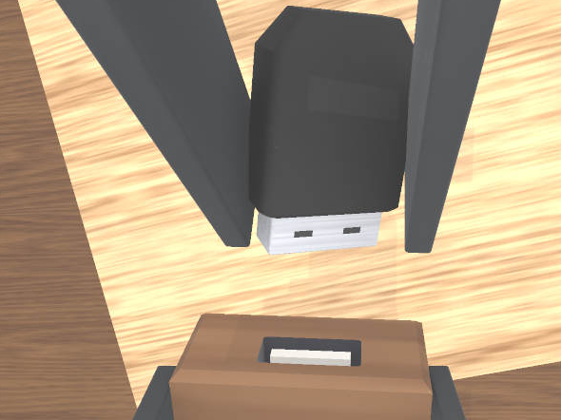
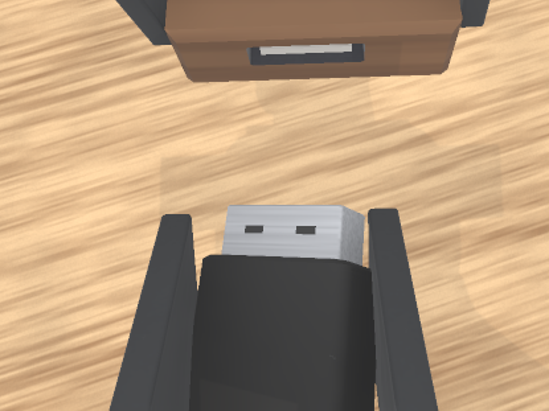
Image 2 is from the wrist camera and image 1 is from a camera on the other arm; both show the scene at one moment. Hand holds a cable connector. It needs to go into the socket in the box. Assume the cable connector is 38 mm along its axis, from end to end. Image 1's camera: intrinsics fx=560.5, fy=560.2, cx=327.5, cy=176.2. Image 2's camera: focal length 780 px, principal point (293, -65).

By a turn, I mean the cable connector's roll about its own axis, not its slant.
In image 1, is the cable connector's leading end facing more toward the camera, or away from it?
Away
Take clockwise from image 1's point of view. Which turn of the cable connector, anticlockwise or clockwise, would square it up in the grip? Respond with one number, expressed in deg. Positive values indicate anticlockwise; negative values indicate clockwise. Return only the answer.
-28.5
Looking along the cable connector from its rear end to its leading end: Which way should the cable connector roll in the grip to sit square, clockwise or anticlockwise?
Clockwise
